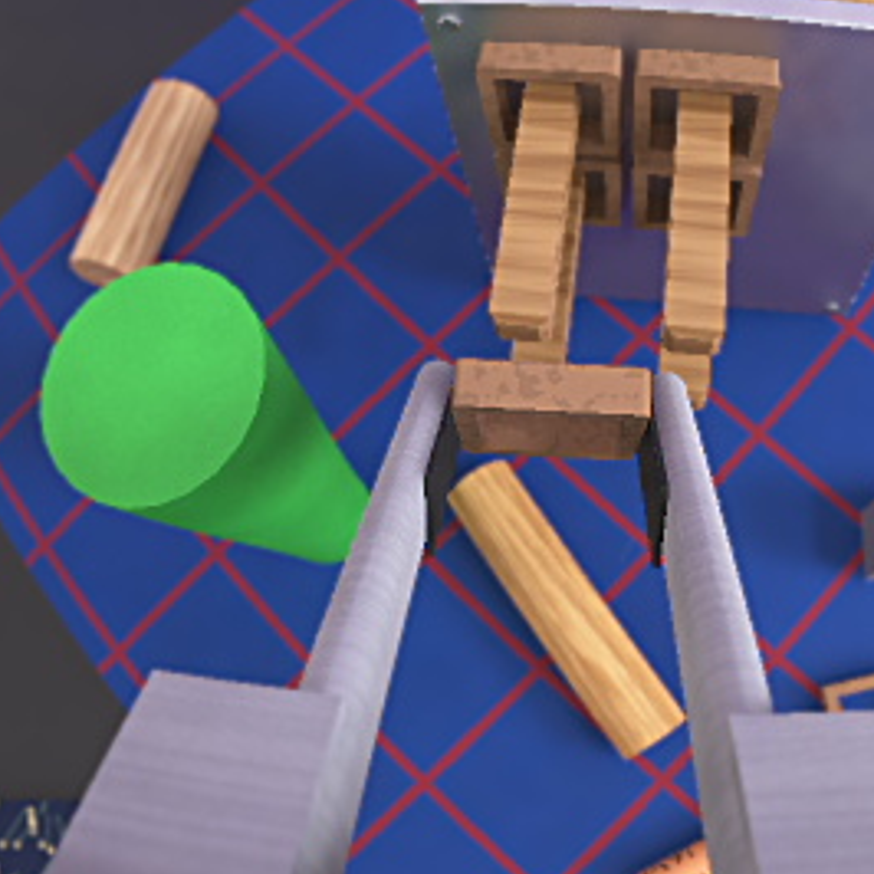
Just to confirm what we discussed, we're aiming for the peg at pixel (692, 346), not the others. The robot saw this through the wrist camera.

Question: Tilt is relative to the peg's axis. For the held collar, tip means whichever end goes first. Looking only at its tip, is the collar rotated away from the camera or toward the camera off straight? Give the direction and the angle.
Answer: Toward the camera, 2.2°

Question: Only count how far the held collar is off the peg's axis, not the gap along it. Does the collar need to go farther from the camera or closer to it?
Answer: Farther from the camera, by 14.1 mm.

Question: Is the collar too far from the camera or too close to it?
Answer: Too close to the camera, by 14.1 mm.

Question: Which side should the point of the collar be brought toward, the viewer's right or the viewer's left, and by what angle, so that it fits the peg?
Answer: The viewer's right, 3.6°

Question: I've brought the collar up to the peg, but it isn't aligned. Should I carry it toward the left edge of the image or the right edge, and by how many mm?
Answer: The right edge, 20.8 mm

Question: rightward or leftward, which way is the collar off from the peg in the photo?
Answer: leftward
